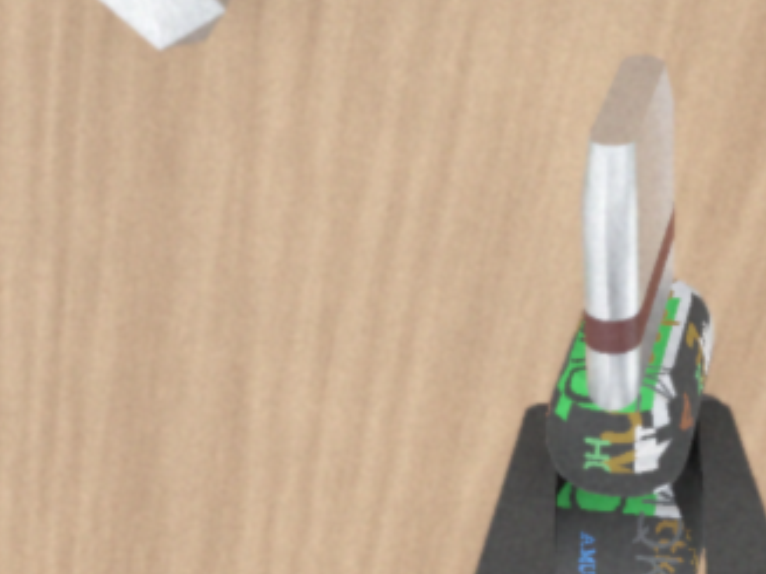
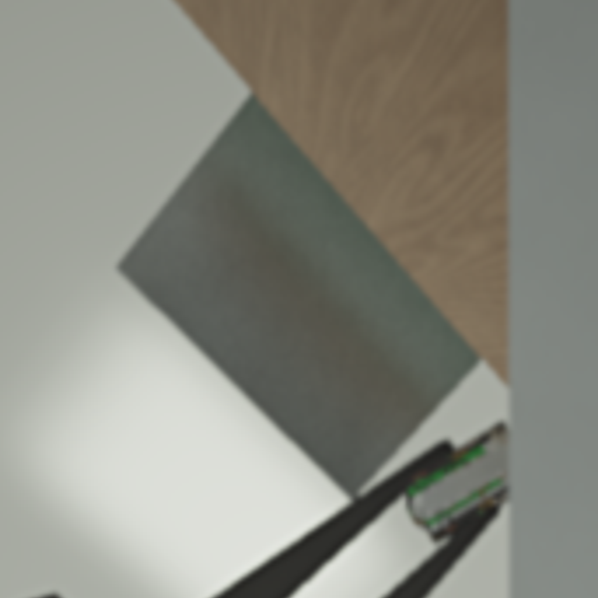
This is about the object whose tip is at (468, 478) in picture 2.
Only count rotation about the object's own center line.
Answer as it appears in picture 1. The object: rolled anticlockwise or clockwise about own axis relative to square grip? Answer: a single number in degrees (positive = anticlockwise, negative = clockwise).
-11

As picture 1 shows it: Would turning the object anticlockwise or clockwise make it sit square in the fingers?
anticlockwise
